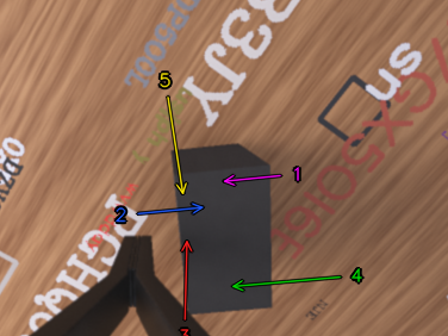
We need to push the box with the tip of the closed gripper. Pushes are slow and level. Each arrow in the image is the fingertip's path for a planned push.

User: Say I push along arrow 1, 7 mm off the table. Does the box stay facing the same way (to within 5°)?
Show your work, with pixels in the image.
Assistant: The push goes from [280, 175] to [224, 181].
In the image, it goes mostly left.
The center of mass is at [215, 220]. Projected to the push's height, it's at [210, 206].
The push's line passes above the center of mass.
Pushing left, above the center of mass, turns it counterclockwise.
Answer: No
